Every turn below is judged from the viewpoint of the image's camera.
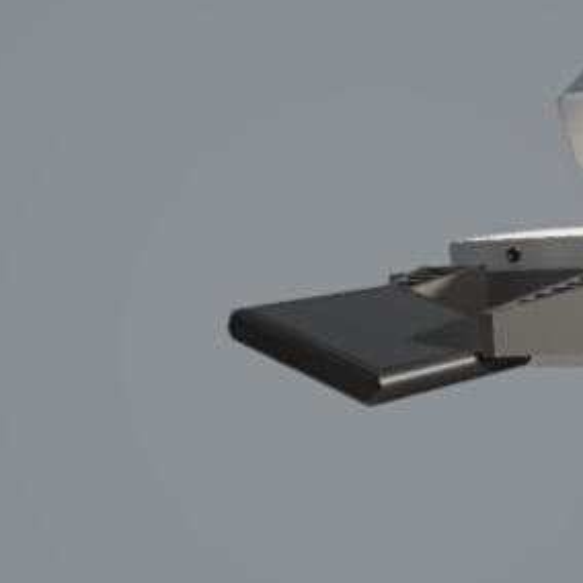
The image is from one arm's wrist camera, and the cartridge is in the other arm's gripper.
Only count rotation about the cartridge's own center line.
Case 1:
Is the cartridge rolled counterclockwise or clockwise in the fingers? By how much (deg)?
Clockwise, 20°
